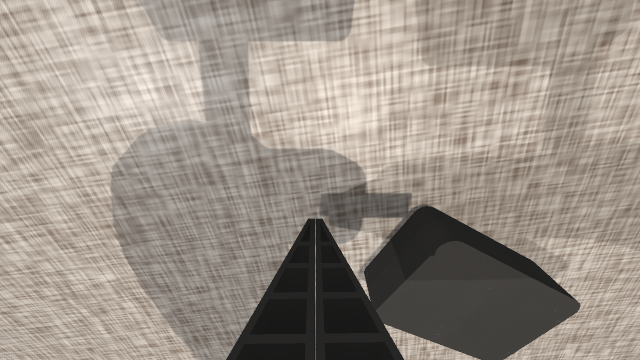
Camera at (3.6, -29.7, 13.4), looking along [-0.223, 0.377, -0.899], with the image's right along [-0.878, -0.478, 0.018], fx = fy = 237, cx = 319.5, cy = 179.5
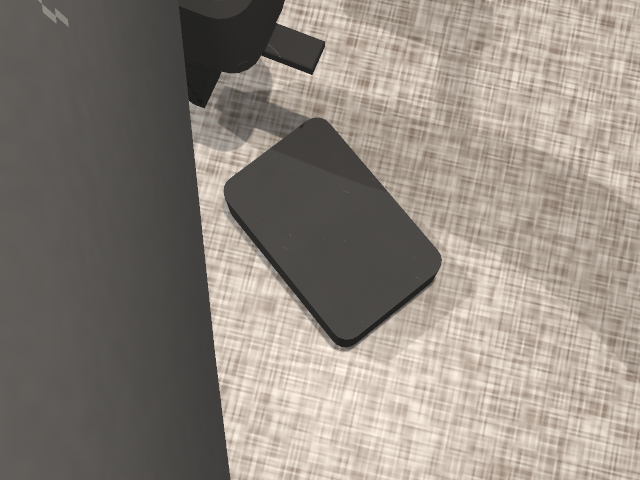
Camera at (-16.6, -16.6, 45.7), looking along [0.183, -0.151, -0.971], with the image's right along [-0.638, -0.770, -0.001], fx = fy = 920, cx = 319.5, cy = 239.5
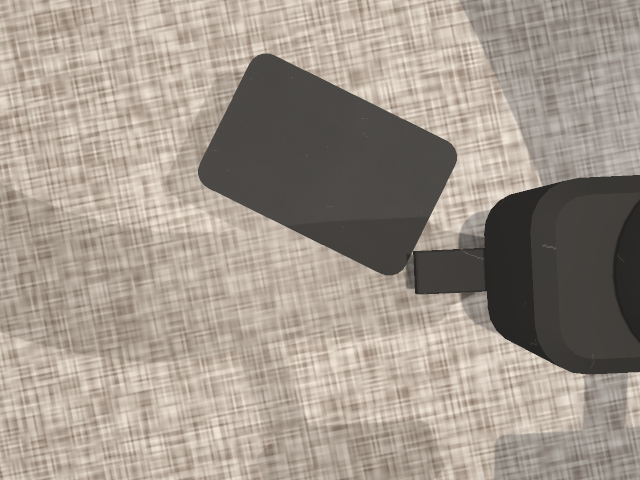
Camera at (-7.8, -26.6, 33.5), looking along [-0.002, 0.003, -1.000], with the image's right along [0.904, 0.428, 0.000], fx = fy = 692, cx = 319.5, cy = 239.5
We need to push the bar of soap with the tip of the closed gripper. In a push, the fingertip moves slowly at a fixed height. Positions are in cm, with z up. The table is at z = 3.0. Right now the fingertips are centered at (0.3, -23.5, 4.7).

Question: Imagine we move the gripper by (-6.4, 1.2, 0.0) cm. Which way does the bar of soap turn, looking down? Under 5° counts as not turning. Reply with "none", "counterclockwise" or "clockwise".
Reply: counterclockwise

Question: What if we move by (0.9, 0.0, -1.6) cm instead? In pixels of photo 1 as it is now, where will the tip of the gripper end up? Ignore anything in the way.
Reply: (299, 207)
